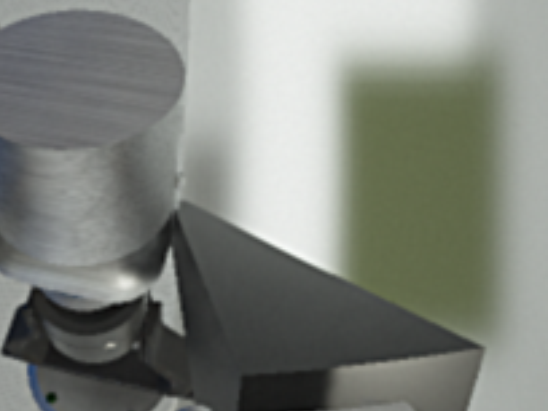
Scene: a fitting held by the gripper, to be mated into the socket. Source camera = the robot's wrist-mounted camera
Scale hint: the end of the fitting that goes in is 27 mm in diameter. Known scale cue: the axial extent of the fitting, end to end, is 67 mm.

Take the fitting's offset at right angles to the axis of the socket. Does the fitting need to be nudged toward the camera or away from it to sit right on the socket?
Away from it
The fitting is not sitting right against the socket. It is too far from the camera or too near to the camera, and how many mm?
Too near to the camera, by 5.3 mm.
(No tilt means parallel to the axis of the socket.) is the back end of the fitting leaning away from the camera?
yes
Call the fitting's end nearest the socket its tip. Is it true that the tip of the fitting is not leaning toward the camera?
No
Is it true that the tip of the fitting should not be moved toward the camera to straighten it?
Yes
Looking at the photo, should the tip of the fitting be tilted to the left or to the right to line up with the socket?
To the right.
